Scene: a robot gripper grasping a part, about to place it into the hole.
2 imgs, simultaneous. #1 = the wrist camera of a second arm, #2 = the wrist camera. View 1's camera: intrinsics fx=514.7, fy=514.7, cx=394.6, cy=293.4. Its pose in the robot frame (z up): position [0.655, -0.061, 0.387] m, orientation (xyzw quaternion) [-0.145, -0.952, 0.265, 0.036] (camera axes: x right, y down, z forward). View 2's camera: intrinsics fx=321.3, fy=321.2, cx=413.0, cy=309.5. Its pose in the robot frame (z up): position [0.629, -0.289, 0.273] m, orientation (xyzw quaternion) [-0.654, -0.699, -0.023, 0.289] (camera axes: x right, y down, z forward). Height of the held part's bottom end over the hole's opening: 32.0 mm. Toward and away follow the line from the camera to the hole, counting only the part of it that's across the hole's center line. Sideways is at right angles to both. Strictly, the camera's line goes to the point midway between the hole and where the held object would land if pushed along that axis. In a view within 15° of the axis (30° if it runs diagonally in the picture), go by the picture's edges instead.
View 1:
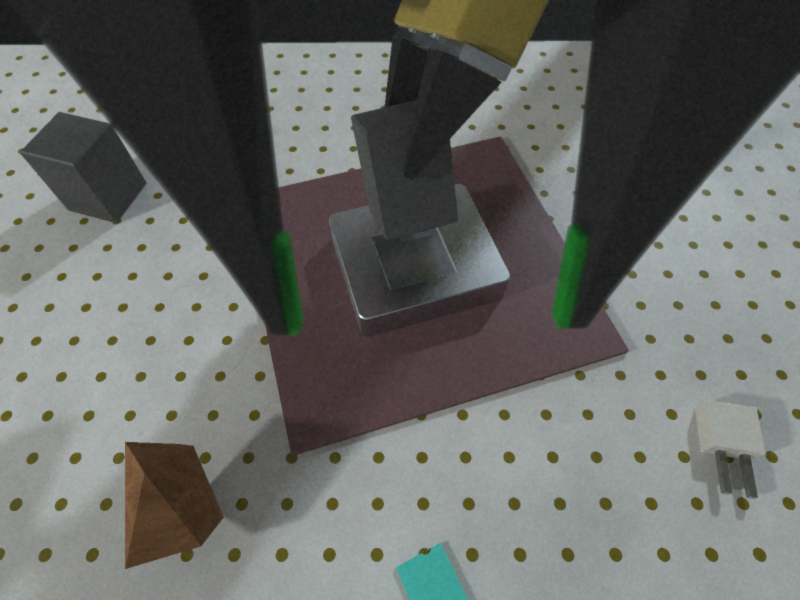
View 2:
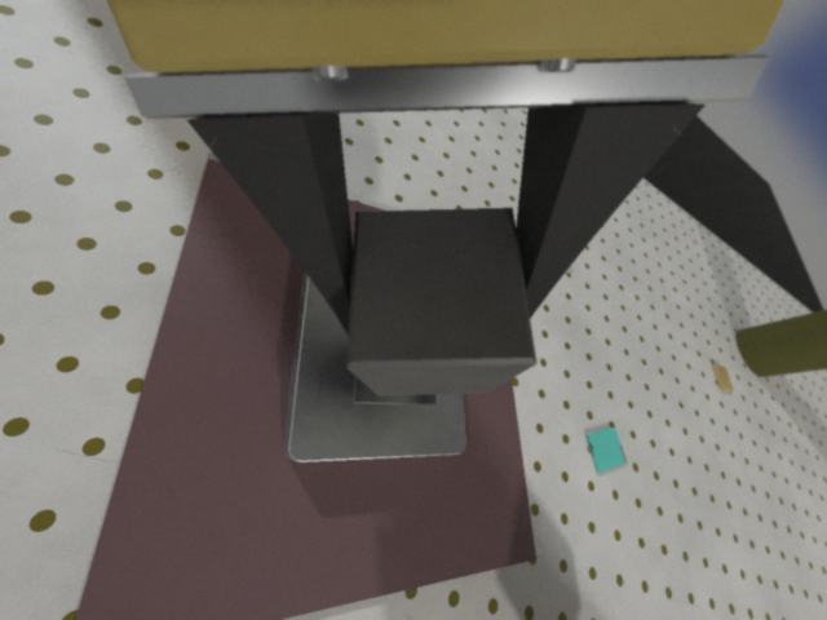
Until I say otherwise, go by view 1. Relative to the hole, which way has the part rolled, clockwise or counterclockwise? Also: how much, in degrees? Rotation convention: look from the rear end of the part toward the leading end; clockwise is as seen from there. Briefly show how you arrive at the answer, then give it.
Across its leading end, its midline runs from (380, 226) to (444, 209)
Matched to the hole, that would run from (380, 226) to (444, 209)
So it's rolled about 0°
Answer: 0 deg
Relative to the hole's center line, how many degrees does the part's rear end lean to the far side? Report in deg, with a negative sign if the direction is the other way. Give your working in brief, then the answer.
If it were straight, the part would be seen about 39° from end-on
It's seen about 65° from end-on
Its rear end leans 65 - 39 = 26° to the far side, so its leading end points to the near side
Answer: 26
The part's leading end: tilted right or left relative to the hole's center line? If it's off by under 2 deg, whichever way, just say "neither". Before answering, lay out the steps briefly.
Leading end at (412, 218)
50 mm back along its center line: (398, 126)
If it were straight, that would be at (414, 148)
The difference has a component of 18.0 px left
At about 2.09 px/mm, that's 18.0 / 2.09 = 8.6 mm
Its rear end leans asin(8.6 / 50) = 10° that way, so its leading end points right
Answer: right
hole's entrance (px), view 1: (412, 253)
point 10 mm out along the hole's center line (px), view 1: (413, 243)
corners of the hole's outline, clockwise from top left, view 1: (372, 235), (433, 220), (455, 271), (390, 288)
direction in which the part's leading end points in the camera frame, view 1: [0.16, 0.82, 0.54]
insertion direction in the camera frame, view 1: [0.01, 0.52, 0.86]
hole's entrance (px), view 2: (398, 359)
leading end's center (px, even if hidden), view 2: (430, 343)
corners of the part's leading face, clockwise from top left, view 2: (383, 300), (473, 298), (482, 390), (381, 392)
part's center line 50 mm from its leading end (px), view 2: (436, 289)
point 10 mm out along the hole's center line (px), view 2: (407, 354)
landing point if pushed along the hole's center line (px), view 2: (397, 360)
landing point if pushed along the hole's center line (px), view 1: (411, 252)
